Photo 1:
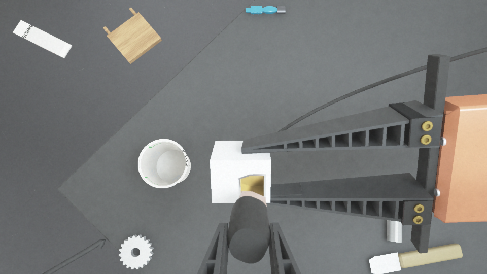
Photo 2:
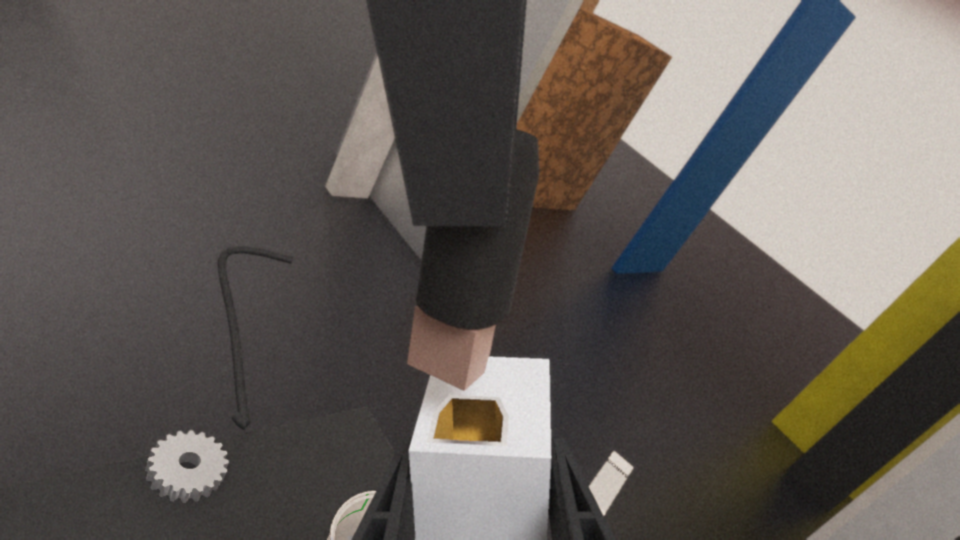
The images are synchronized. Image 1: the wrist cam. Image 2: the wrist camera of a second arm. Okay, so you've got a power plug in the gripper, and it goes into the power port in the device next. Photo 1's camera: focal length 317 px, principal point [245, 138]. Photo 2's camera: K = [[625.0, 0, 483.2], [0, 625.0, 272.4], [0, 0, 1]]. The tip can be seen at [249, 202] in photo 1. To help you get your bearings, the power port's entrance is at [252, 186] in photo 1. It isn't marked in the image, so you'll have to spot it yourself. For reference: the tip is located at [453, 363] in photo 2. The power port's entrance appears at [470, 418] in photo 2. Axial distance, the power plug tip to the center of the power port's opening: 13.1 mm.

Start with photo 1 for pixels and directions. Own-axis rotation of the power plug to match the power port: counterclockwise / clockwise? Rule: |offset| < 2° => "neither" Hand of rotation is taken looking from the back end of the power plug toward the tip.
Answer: counterclockwise

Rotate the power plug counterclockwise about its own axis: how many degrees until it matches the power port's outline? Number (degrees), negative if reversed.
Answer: 24

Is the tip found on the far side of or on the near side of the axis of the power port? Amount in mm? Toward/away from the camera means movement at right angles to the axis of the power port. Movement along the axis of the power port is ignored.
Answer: 3.8 mm to the far side

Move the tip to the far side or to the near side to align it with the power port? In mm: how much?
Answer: 3.8 mm to the near side

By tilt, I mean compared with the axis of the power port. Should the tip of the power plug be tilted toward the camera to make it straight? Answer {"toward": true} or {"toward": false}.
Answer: {"toward": true}

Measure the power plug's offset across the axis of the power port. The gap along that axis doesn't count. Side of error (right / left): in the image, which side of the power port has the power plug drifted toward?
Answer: Left

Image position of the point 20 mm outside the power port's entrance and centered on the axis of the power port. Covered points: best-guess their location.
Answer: [252, 203]

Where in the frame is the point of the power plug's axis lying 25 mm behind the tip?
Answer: [249, 220]

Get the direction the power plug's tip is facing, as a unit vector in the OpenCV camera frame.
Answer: [0.02, -0.17, 0.99]

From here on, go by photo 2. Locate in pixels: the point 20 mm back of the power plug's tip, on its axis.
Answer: [467, 282]

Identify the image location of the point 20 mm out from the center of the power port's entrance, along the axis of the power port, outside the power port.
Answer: [469, 341]

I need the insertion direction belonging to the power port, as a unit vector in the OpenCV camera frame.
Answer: [0.01, 0.91, 0.42]

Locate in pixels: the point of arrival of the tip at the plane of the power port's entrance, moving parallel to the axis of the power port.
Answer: [454, 412]

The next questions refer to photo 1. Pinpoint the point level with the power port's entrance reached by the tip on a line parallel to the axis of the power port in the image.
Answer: [249, 191]

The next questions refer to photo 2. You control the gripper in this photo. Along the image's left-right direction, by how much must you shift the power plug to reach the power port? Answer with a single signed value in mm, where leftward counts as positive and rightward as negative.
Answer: -3.6 mm

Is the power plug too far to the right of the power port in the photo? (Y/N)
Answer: N
